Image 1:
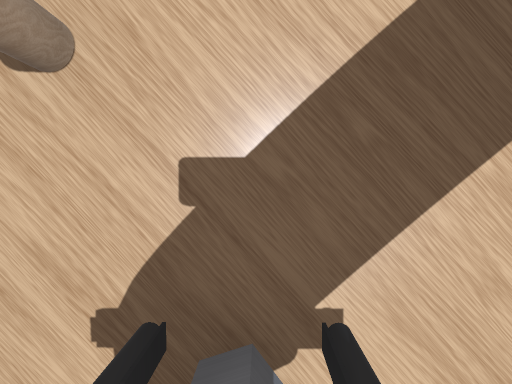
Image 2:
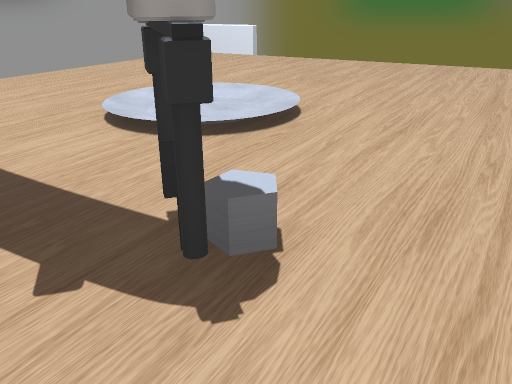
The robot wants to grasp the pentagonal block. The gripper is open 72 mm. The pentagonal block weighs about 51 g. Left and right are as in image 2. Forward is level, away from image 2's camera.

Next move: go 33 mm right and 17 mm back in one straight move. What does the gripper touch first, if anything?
The pentagonal block
